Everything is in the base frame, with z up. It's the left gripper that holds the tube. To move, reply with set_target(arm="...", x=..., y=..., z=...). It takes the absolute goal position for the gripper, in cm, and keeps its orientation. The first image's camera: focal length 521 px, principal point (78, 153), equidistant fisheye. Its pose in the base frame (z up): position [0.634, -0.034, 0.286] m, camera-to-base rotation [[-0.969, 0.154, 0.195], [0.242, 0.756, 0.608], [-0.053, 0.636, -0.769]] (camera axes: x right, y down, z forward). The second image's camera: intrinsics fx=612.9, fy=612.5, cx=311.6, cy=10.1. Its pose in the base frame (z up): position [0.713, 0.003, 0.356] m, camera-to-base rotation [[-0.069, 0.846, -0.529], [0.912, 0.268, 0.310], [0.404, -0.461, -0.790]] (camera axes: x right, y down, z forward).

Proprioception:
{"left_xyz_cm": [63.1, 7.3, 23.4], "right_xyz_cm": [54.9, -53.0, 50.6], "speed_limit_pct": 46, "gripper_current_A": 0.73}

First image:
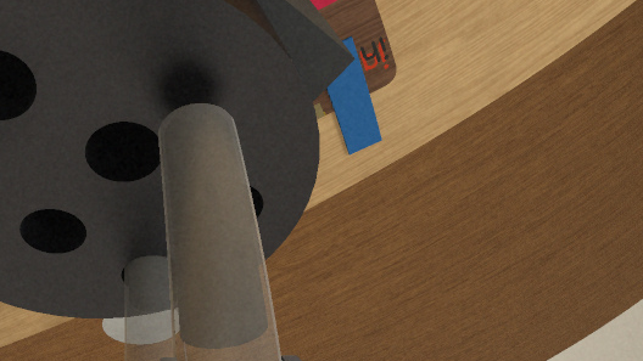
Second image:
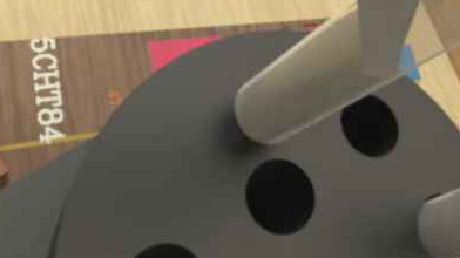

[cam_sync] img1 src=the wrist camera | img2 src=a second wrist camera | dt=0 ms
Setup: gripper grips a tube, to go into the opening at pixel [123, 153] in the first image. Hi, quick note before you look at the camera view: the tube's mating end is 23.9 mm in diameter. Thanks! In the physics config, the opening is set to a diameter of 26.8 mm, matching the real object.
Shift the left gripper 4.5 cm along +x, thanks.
set_target(arm="left", x=67.6, y=7.3, z=23.4)
